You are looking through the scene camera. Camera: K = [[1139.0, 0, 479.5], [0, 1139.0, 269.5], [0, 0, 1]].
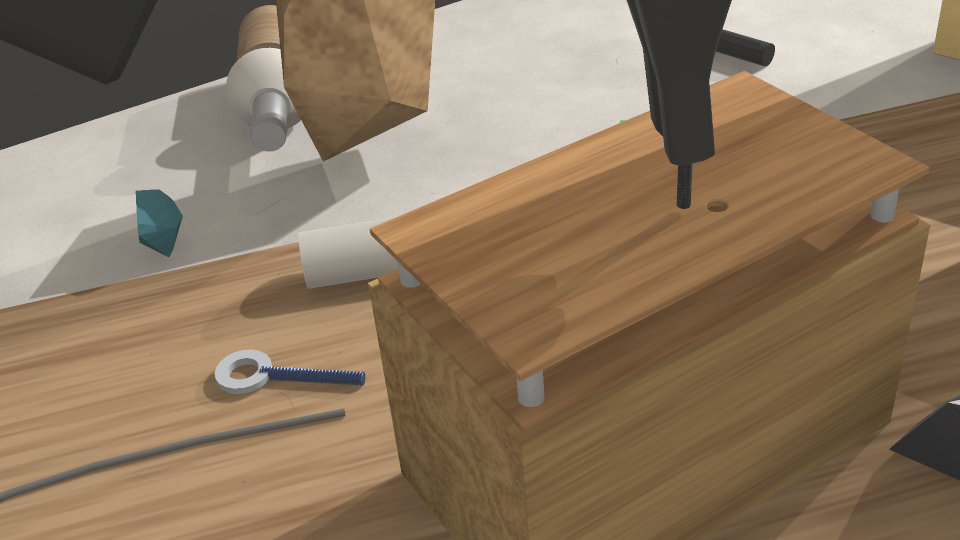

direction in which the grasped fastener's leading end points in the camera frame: [0.08, 0.79, 0.61]
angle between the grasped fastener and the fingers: 7°

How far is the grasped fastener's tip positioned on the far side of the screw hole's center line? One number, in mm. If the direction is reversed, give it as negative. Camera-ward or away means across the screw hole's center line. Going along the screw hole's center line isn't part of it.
-2.3

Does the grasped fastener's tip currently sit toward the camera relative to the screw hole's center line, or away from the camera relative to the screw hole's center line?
toward
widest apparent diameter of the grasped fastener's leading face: 15 px
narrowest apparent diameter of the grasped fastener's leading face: 8 px
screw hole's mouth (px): (716, 205)
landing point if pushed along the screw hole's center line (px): (683, 210)

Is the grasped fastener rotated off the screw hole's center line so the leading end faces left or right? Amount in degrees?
0°
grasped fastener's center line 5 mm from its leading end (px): (684, 185)
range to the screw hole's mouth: 24.2 cm
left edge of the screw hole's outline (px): (706, 204)
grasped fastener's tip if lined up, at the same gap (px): (717, 200)
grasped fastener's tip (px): (683, 205)

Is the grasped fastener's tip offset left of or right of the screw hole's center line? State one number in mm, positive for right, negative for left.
-6.8

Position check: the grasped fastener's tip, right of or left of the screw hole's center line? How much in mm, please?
6.8 mm left
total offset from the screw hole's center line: 7.1 mm
